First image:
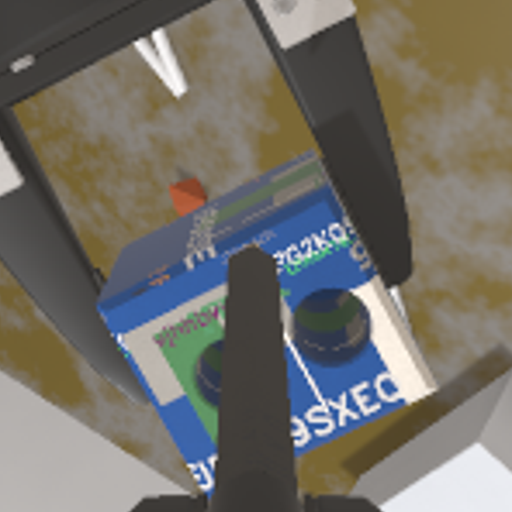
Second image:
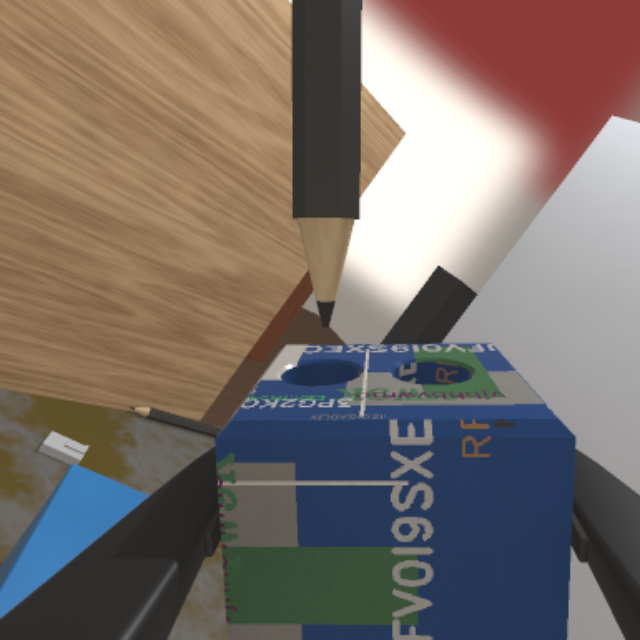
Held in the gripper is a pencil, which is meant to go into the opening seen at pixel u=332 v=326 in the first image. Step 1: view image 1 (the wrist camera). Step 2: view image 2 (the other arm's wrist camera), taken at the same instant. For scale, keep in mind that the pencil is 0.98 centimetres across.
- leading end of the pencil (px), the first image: (252,244)
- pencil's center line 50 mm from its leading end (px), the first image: (253,349)
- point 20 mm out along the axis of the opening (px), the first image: (341,362)
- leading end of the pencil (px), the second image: (325,326)
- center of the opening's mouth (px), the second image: (320,371)
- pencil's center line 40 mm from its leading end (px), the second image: (326,44)
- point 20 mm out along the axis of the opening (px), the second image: (317,275)
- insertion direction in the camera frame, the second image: [0.02, 0.99, 0.14]
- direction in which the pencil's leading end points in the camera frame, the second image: [-0.01, 1.00, 0.10]
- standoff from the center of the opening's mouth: 16 mm
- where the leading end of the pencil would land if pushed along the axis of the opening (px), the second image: (328,426)
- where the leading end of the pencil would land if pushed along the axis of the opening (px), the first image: (251,225)
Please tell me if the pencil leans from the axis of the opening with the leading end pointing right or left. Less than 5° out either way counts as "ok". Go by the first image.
ok
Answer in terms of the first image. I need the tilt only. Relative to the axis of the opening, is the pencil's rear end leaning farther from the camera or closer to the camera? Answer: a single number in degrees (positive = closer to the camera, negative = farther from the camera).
-3
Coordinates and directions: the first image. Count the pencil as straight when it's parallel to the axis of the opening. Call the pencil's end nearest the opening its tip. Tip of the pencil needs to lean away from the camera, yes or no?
Yes
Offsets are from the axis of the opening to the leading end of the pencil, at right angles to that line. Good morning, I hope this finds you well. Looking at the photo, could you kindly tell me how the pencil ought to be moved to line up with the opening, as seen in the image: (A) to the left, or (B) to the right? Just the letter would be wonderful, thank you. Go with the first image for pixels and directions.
B
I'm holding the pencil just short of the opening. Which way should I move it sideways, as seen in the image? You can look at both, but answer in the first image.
Right.
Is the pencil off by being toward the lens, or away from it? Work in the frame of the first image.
Toward the lens, 24 mm.
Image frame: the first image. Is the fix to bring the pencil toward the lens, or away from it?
Away from the lens, 24 mm.
